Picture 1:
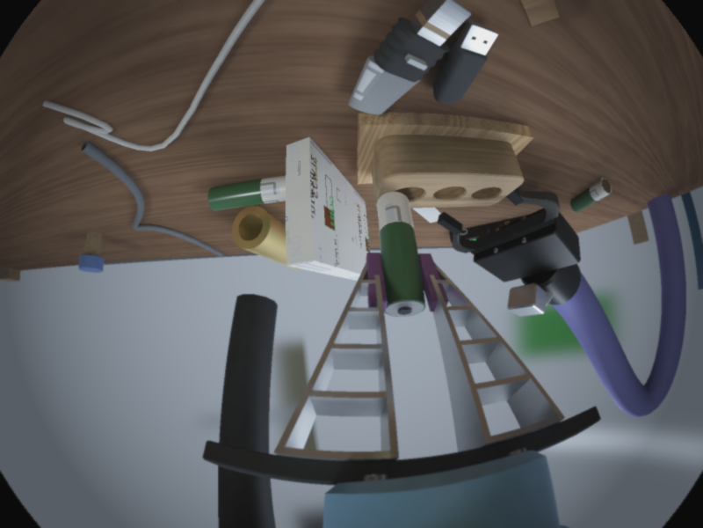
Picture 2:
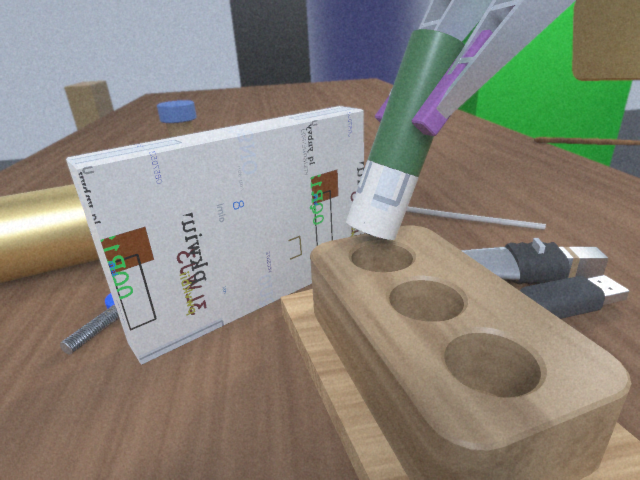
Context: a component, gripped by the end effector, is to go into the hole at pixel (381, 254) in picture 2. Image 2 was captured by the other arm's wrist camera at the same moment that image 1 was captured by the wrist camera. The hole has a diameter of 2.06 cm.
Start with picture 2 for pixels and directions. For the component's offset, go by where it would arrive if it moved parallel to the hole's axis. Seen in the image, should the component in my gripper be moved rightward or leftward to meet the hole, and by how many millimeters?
Rightward, 4.1 mm

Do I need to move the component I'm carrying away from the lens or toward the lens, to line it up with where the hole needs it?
I need to move it toward the lens.

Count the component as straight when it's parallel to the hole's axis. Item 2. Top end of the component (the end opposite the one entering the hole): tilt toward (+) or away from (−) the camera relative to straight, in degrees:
-16.5°

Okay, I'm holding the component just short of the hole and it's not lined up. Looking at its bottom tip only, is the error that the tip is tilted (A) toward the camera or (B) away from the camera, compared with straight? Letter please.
A

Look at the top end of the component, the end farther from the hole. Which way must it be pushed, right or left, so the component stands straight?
Left

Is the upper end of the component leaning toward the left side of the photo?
No
